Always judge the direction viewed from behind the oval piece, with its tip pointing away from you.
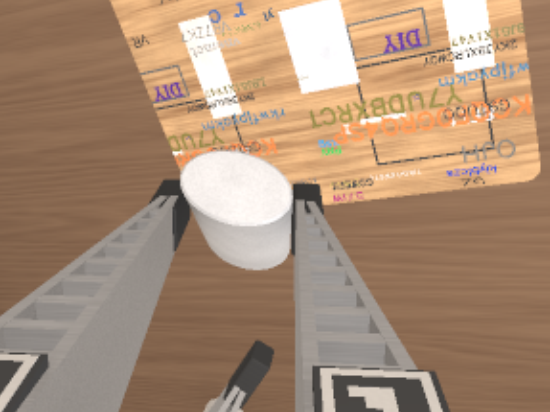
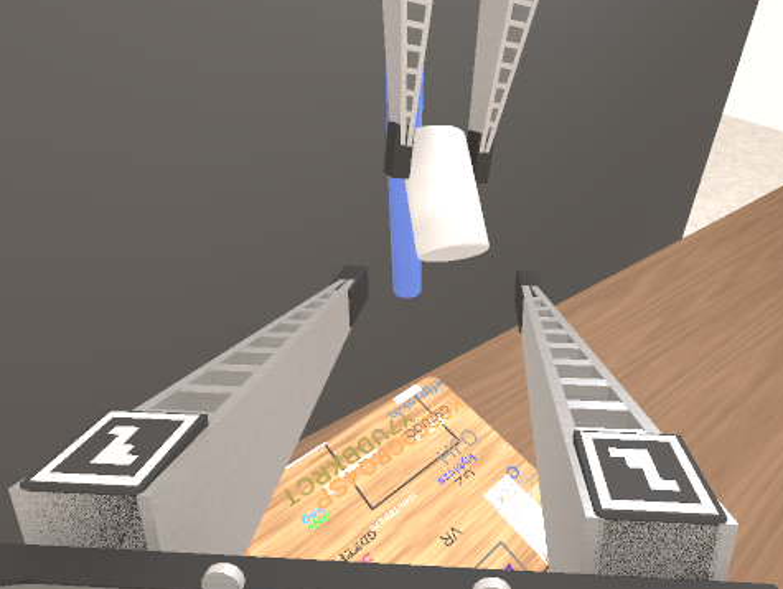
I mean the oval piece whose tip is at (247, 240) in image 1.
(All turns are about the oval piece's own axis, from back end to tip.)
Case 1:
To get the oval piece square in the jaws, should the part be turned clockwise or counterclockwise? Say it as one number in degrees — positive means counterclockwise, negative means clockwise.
15

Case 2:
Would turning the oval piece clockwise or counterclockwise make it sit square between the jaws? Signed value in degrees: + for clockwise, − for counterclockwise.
-15
